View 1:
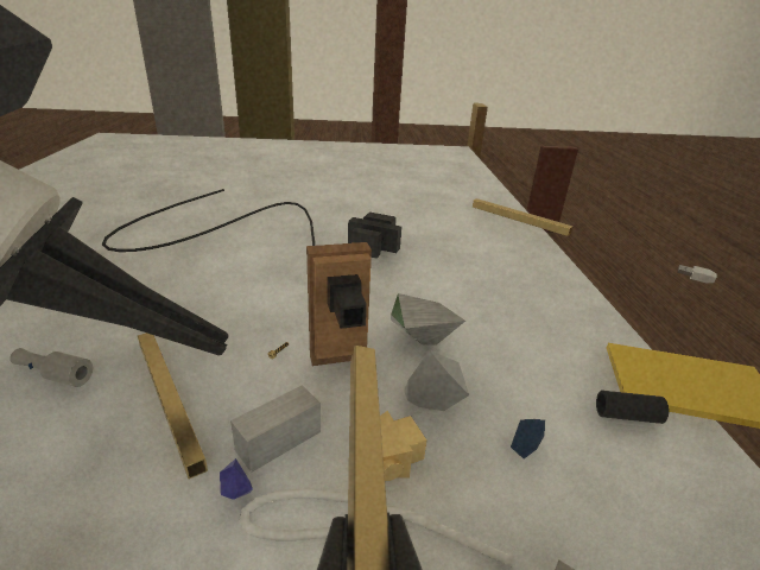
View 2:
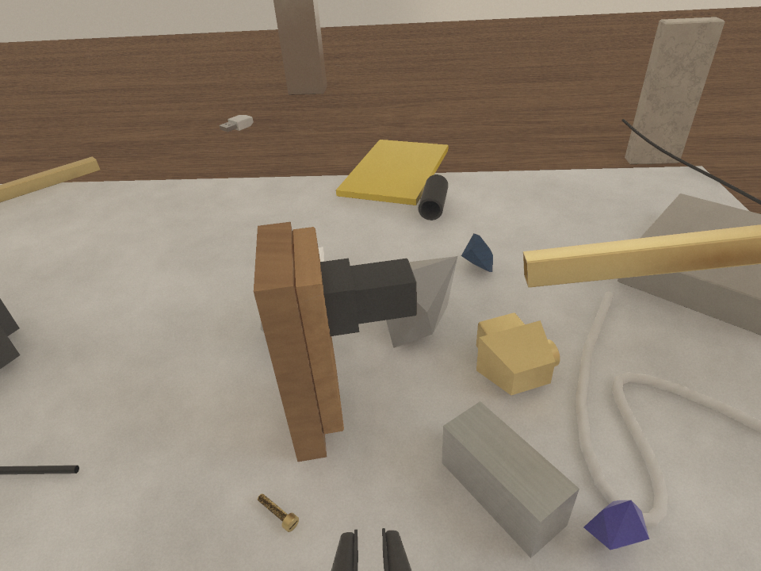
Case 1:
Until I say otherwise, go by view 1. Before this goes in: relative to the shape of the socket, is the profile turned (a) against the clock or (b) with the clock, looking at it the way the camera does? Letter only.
b

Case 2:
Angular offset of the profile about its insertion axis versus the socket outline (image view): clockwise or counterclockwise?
clockwise

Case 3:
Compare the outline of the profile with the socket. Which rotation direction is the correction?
Counterclockwise

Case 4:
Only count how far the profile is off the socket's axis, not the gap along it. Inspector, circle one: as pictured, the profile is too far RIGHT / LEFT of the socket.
Left

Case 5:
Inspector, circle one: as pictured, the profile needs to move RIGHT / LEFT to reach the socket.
Right

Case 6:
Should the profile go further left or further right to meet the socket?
right

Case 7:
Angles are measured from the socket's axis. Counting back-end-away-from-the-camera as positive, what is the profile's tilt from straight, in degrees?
-11 degrees

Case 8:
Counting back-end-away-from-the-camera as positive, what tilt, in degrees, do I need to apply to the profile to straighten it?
11 degrees

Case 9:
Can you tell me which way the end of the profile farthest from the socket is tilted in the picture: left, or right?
Left

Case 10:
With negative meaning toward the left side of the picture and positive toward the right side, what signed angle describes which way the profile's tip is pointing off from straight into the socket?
+10°

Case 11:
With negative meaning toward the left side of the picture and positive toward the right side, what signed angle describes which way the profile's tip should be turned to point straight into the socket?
-10°

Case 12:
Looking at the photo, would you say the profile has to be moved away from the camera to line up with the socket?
Yes

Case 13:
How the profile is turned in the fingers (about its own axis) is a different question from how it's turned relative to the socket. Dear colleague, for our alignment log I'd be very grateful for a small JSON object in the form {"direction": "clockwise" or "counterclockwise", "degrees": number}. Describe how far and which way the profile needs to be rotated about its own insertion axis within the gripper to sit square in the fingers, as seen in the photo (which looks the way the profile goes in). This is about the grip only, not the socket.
{"direction": "counterclockwise", "degrees": 15}

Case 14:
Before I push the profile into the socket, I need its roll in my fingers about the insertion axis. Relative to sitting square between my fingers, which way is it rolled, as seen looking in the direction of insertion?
Clockwise
